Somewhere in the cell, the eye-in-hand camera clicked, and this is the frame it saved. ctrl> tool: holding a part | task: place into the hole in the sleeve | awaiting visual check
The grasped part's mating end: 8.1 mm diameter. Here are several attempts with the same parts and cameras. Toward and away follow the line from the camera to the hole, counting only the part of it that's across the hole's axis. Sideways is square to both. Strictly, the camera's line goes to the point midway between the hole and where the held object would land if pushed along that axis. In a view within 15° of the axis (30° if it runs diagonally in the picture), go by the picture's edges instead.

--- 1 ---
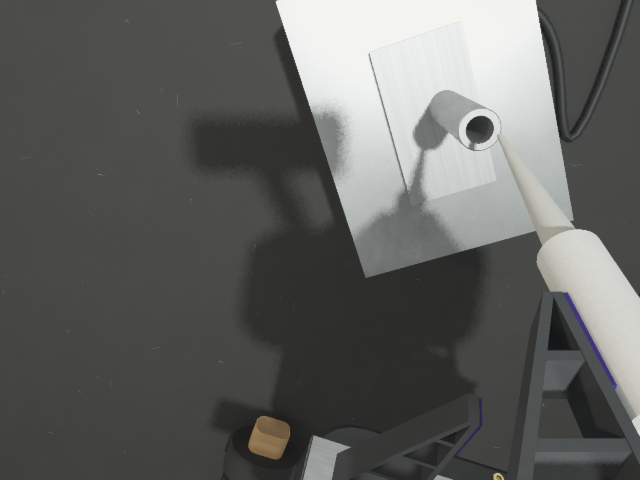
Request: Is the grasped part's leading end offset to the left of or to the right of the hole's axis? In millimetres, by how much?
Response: 1 mm right
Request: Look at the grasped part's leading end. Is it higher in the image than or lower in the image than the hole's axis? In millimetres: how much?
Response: 2 mm higher
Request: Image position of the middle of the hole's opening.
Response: (479,129)
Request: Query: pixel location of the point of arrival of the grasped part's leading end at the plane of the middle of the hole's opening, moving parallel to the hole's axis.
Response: (481,124)
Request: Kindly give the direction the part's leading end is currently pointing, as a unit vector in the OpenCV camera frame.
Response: [0.00, -0.61, 0.79]

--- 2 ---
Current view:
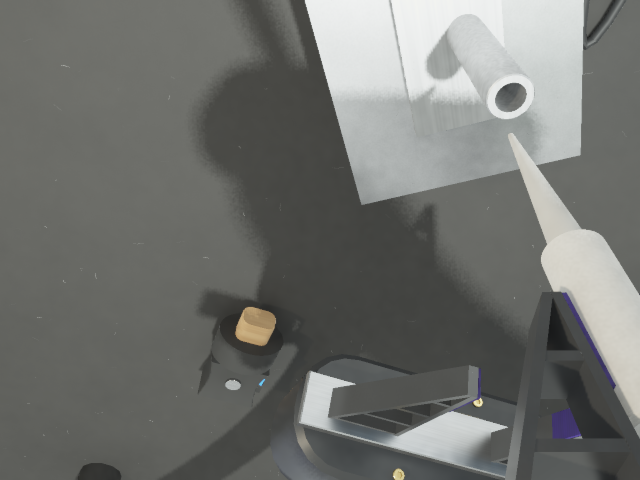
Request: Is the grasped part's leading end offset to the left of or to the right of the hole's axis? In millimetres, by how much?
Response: 1 mm left
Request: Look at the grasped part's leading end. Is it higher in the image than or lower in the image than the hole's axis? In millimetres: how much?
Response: 7 mm lower
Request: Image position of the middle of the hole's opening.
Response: (510,97)
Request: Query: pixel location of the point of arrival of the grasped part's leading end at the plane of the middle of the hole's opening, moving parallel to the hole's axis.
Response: (501,121)
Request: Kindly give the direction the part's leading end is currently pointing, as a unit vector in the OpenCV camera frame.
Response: [0.04, -0.61, 0.79]

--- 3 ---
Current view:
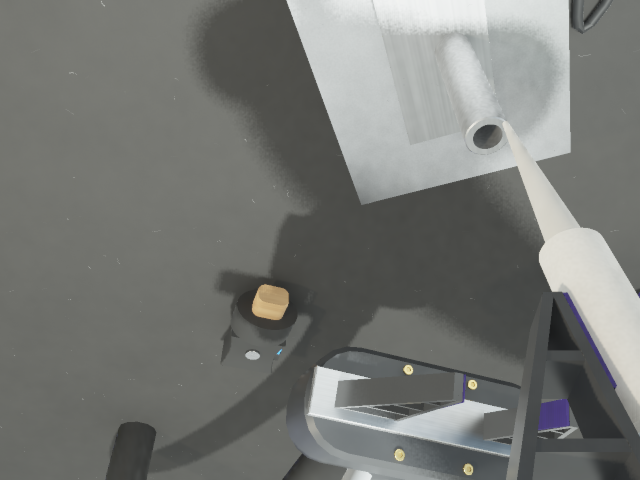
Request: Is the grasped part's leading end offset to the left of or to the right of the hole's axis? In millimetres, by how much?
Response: 6 mm right
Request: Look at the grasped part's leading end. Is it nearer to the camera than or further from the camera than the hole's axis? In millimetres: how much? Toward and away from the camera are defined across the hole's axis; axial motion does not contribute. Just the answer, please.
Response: 10 mm nearer
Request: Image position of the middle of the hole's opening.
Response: (487,136)
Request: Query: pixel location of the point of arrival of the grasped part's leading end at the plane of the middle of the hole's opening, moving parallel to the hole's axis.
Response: (495,102)
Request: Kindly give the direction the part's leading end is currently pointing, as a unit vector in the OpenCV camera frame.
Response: [0.01, -0.65, 0.76]

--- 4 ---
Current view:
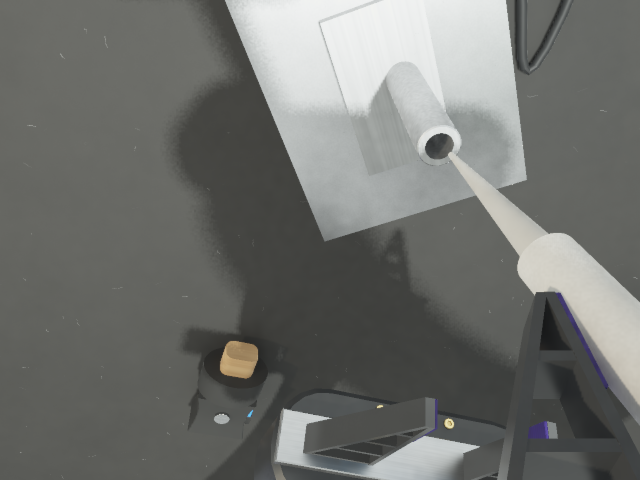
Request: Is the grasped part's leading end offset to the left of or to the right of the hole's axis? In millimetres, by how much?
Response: 2 mm right
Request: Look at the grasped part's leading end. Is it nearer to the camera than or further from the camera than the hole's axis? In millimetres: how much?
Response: 3 mm nearer
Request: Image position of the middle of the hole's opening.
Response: (439,146)
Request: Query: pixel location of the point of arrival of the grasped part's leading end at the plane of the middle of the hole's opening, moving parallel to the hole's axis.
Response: (440,136)
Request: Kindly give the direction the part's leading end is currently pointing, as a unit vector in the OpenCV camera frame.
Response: [-0.17, -0.54, 0.83]

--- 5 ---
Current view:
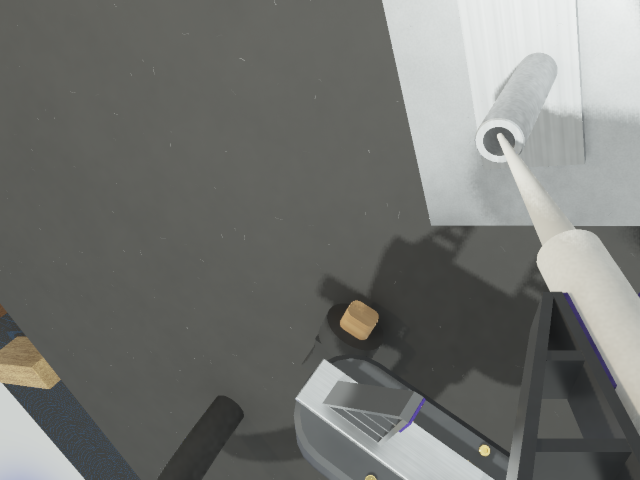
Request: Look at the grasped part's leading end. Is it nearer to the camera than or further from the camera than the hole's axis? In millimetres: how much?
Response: 2 mm nearer
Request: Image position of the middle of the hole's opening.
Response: (498,141)
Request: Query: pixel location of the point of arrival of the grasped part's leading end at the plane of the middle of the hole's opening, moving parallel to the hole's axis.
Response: (500,134)
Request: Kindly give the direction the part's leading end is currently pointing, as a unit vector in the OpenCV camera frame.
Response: [0.00, -0.61, 0.79]
